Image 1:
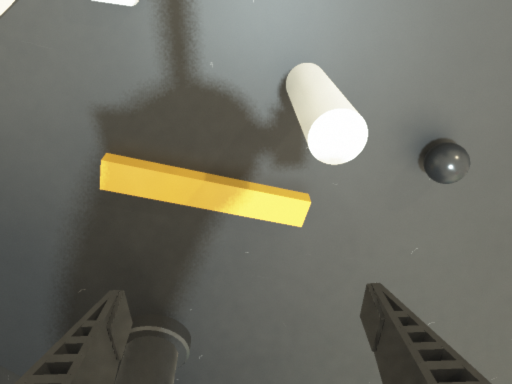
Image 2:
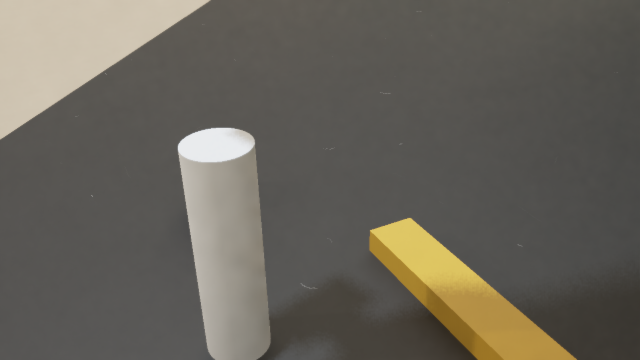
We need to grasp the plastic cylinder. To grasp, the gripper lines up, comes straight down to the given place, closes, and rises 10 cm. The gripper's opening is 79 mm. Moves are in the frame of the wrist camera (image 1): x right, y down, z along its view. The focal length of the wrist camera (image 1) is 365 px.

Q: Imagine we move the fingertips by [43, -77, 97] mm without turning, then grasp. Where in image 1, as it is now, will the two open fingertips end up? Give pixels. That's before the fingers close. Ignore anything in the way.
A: [255, 127] and [386, 126]

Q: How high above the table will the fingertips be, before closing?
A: 92 mm

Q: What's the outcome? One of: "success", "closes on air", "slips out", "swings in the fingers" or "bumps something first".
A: success

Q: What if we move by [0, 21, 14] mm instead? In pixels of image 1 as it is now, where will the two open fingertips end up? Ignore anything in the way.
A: [142, 352] and [352, 345]

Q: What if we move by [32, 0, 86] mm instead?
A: [237, 259] and [374, 255]

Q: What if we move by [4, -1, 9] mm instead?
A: [149, 296] and [366, 290]

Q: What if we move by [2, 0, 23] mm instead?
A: [154, 288] and [351, 283]
